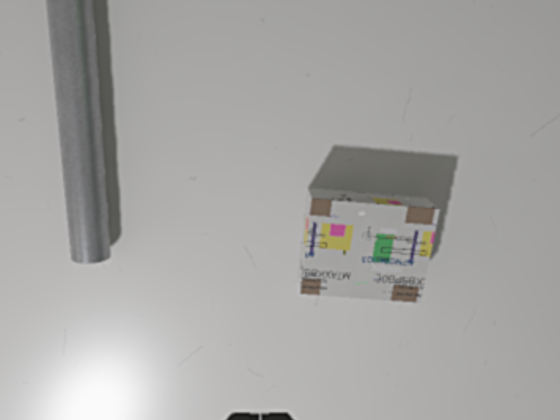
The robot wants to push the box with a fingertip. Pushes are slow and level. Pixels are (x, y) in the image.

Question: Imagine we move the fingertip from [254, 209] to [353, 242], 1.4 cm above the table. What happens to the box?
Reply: It slides along with almost no turn.
